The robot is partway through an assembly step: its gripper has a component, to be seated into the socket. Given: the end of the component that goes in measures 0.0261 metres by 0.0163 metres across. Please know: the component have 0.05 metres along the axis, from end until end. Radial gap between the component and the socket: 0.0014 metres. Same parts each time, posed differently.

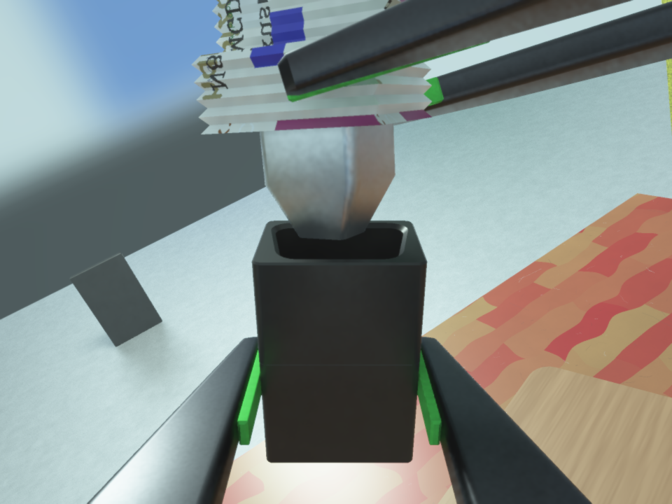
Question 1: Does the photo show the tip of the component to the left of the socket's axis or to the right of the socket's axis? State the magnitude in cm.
Left, 0.22 cm

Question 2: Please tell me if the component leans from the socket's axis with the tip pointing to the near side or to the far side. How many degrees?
Near side, 8°

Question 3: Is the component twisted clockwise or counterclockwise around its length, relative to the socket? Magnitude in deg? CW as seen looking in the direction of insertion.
Clockwise, 26°

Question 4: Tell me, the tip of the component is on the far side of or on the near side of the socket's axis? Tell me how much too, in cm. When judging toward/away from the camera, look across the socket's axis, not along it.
Near side, 0.01 cm

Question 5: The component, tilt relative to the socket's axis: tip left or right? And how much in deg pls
Right, 4°

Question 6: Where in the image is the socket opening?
(339, 239)

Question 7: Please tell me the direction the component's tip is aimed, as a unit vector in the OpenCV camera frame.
[0.07, 0.96, 0.27]

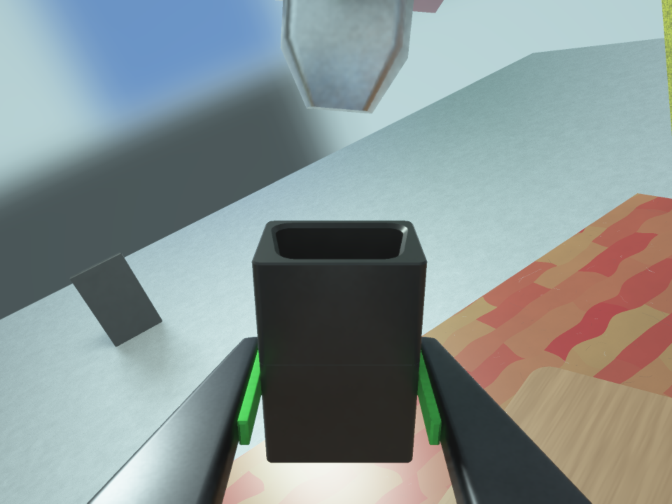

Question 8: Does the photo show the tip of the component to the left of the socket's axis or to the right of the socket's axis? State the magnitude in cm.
Left, 0.01 cm

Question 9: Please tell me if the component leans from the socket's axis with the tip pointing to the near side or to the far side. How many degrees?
Near side, 11°

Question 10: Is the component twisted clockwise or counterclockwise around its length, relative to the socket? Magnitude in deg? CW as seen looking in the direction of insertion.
Clockwise, 2°

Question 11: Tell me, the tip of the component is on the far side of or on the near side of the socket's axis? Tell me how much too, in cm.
Far side, 0.22 cm

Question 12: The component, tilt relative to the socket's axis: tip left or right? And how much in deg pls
Left, 5°

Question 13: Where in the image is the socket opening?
(339, 239)

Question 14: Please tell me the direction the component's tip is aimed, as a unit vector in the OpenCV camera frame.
[-0.08, 0.97, 0.21]

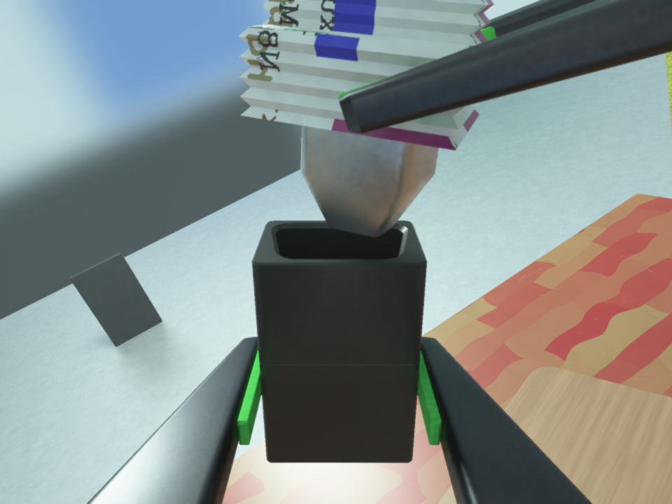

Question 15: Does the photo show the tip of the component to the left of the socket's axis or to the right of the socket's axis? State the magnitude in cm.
Right, 0.40 cm

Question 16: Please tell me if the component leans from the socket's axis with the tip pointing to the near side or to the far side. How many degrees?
Far side, 4°

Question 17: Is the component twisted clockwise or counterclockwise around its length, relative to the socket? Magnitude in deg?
Clockwise, 21°

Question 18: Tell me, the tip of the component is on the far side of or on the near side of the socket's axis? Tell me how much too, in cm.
Near side, 0.22 cm

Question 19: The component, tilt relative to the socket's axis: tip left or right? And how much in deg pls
Left, 4°

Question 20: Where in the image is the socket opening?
(339, 239)

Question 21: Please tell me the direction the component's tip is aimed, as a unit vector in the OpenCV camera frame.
[-0.07, 0.88, 0.46]

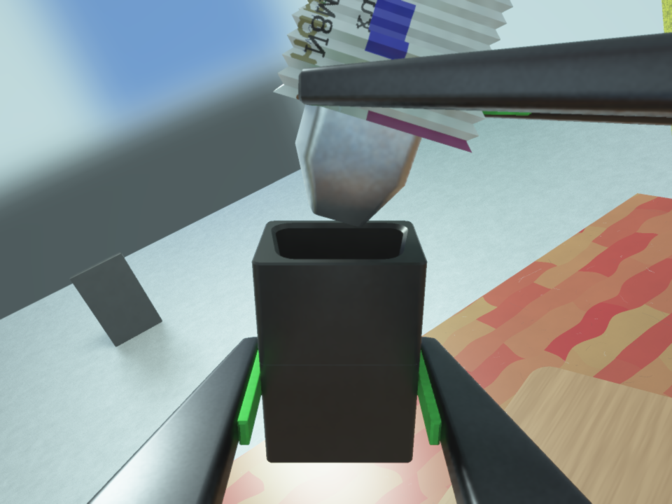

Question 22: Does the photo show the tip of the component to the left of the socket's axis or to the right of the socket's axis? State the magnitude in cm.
Left, 0.04 cm

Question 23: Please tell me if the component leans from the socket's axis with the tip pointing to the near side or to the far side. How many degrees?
Near side, 2°

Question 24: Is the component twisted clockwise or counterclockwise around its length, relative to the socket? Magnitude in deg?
Counterclockwise, 1°

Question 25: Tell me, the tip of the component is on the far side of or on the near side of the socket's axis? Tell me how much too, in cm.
Far side, 0.45 cm

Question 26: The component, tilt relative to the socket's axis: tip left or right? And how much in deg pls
Left, 17°

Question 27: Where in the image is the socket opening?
(339, 239)

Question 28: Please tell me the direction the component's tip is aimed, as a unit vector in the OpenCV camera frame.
[-0.29, 0.89, 0.34]

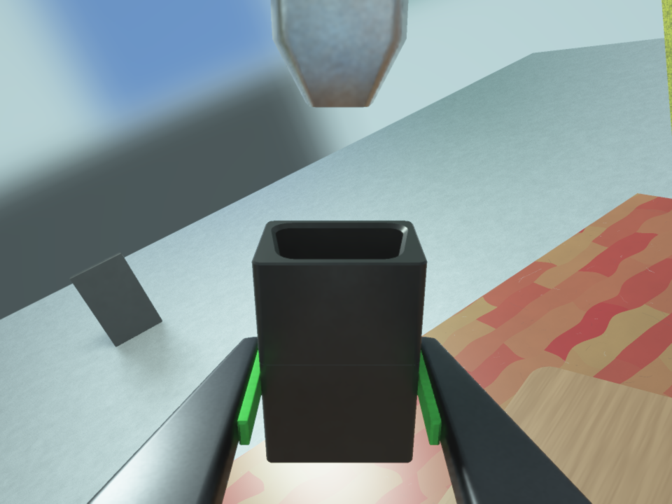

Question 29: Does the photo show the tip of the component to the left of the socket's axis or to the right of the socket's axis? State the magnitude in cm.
0.00 cm

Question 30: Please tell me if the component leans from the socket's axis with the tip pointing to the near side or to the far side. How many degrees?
0°

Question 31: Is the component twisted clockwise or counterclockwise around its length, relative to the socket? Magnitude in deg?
0°

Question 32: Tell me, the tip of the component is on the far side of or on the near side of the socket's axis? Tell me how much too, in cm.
0.00 cm

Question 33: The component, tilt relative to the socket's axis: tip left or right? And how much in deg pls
0°

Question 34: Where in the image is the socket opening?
(339, 239)

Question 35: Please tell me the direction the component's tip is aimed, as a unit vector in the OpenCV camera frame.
[0.00, 0.92, 0.40]

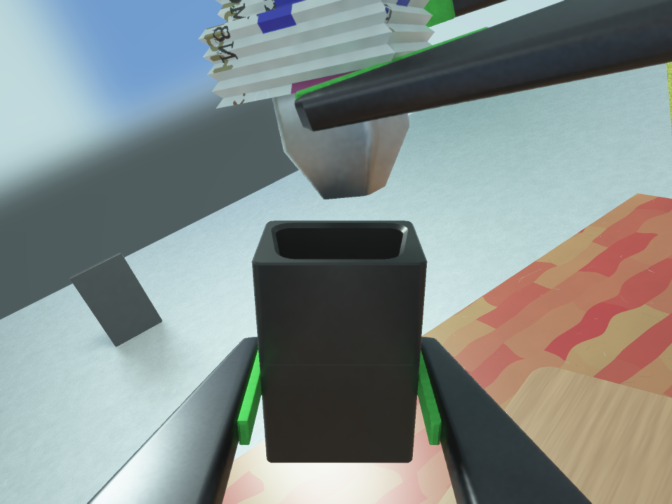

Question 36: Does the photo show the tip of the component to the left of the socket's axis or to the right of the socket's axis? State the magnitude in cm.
Right, 0.26 cm

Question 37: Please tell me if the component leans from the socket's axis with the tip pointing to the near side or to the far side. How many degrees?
Near side, 5°

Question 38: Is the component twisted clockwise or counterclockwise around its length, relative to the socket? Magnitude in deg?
Clockwise, 23°

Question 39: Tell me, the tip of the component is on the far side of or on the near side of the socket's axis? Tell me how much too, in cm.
Far side, 0.52 cm

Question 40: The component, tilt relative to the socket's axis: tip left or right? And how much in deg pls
Right, 11°

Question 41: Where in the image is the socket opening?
(339, 239)

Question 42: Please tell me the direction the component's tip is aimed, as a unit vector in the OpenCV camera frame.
[0.19, 0.93, 0.31]

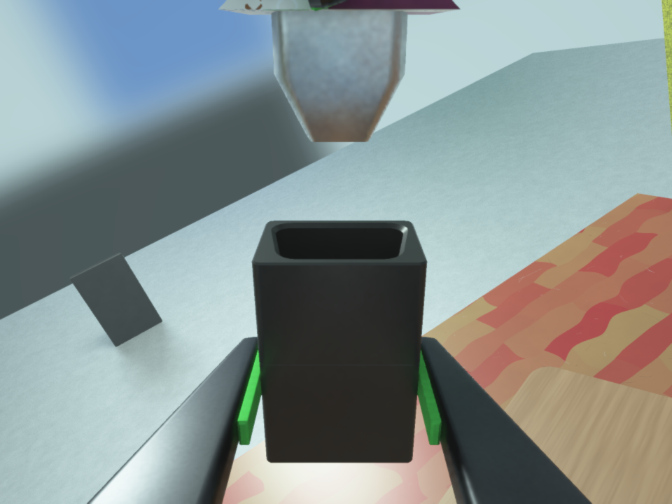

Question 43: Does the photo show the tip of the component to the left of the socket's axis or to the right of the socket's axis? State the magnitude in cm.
0.00 cm

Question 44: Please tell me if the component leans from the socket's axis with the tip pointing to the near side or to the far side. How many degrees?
0°

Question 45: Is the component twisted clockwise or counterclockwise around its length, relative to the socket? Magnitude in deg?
0°

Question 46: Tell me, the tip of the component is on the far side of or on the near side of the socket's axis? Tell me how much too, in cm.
0.00 cm

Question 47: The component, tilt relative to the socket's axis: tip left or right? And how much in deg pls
0°

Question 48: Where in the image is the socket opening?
(339, 239)

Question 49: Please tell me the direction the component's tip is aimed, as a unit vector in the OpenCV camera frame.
[0.00, 0.92, 0.40]

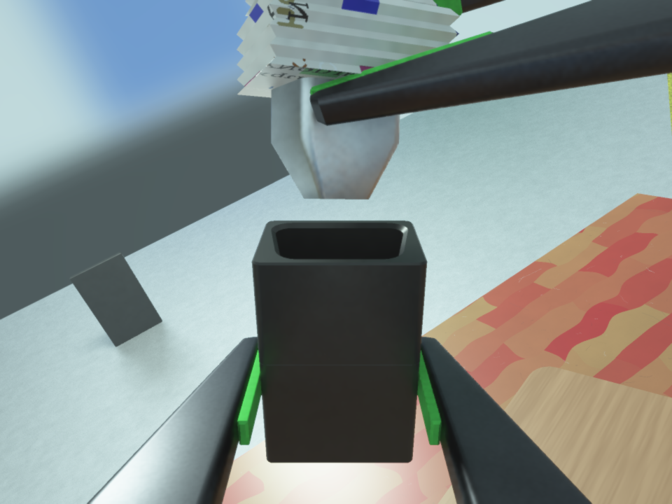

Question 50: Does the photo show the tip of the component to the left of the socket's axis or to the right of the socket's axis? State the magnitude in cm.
Left, 0.01 cm

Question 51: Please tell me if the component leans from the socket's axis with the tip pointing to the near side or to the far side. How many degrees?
Near side, 17°

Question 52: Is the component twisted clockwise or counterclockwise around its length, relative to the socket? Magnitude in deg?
Counterclockwise, 22°

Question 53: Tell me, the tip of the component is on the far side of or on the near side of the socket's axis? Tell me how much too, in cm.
Far side, 0.22 cm

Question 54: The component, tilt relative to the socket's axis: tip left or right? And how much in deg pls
Left, 1°

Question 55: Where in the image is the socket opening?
(339, 239)

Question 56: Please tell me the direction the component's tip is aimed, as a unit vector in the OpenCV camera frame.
[-0.01, 0.99, 0.10]
